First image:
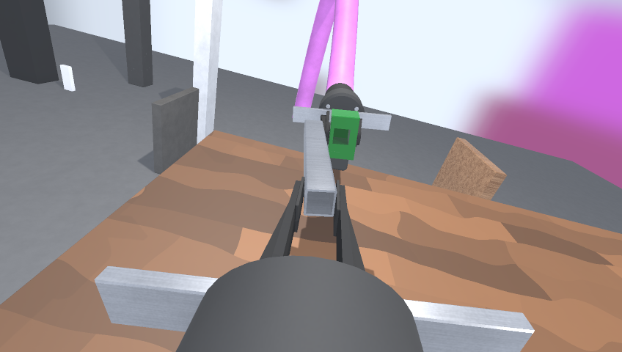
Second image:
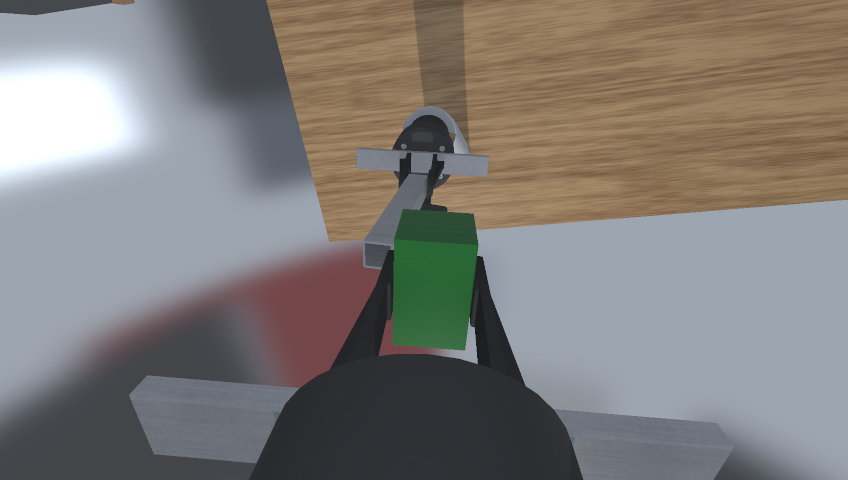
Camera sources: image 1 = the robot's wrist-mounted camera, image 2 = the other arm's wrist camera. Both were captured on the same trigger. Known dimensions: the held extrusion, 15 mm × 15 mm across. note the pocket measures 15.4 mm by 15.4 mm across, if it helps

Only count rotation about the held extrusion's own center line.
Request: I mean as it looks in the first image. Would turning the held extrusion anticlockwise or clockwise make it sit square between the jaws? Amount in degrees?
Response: 0.0 degrees
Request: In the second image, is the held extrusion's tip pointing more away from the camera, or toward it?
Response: Toward
